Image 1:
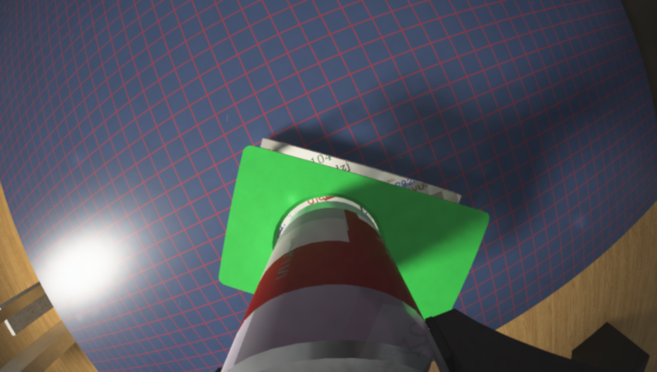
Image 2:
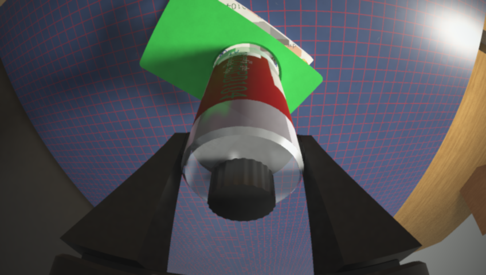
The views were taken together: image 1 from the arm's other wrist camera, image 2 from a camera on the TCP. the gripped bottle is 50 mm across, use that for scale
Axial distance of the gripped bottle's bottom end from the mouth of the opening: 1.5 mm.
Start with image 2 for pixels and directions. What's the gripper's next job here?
It's lined up and straight, so guide it straight in.
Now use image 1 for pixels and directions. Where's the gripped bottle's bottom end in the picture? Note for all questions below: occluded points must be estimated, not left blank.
(330, 249)
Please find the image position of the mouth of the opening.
(328, 248)
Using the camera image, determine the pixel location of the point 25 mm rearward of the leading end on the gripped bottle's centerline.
(330, 272)
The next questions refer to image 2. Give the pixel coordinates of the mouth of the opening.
(245, 76)
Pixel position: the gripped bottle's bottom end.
(244, 76)
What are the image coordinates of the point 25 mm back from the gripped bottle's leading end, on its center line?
(244, 91)
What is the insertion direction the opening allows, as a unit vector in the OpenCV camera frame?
[0.01, -0.64, 0.77]
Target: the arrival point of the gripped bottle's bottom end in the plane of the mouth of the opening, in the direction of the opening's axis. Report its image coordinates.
(244, 76)
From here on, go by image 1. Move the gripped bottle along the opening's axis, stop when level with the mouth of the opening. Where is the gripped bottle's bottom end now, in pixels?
(330, 248)
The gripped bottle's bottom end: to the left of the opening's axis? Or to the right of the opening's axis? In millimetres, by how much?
0.7 mm right
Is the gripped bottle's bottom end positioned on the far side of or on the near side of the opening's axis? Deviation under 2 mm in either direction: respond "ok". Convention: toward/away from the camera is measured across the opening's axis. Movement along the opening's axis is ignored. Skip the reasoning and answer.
ok
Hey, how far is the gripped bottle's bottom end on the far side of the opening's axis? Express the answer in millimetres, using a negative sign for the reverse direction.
-0.2
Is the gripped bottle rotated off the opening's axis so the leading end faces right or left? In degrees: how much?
0 degrees
